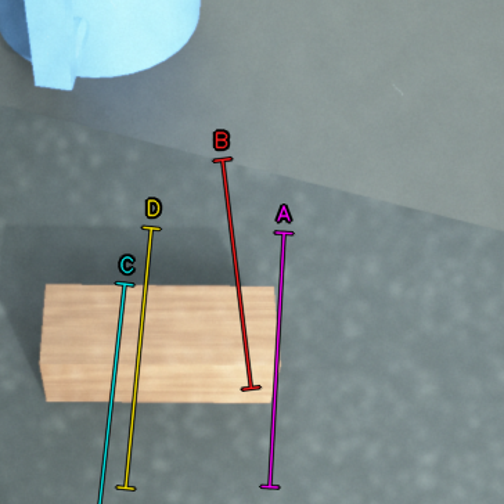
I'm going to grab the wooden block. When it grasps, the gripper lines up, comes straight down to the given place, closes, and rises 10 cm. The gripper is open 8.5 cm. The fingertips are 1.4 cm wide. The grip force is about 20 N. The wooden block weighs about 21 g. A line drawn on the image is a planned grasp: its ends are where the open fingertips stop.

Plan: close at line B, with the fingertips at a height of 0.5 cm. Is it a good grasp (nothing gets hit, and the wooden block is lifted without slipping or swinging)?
No
